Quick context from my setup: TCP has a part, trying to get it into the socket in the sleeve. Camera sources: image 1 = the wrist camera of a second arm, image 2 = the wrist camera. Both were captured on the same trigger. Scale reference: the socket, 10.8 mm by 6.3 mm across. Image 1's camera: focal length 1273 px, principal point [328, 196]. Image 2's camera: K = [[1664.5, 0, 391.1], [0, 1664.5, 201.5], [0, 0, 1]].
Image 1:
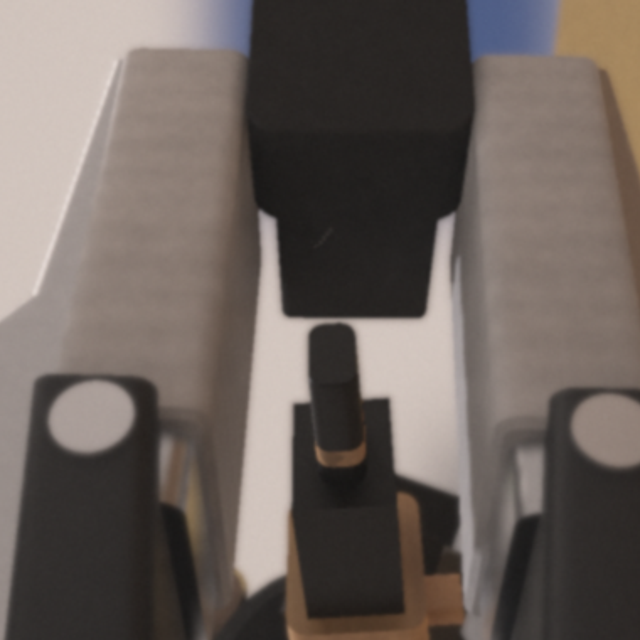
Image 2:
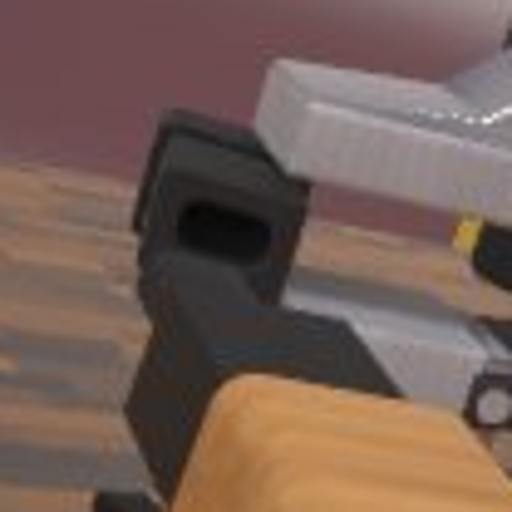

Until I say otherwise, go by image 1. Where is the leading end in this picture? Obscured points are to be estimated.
[331, 352]

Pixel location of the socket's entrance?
[353, 237]

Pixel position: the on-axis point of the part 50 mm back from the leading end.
[359, 608]

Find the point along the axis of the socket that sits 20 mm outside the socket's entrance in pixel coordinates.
[351, 340]

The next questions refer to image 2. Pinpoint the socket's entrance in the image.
[222, 236]

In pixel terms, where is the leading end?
[187, 283]

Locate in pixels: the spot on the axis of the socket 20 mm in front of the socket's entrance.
[223, 284]

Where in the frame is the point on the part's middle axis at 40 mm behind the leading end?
[318, 502]

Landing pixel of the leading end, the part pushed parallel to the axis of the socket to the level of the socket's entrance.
[192, 209]

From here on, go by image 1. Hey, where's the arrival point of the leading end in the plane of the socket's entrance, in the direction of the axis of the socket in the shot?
[331, 199]

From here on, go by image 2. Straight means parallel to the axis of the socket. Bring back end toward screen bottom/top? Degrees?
Toward screen top, 10°

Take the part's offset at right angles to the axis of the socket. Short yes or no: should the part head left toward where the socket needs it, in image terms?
No

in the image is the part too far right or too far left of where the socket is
too far left

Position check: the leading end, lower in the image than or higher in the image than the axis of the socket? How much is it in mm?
higher, 3.3 mm

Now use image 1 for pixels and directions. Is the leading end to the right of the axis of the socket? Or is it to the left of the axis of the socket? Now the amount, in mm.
left, 2.1 mm

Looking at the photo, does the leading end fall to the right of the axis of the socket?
no
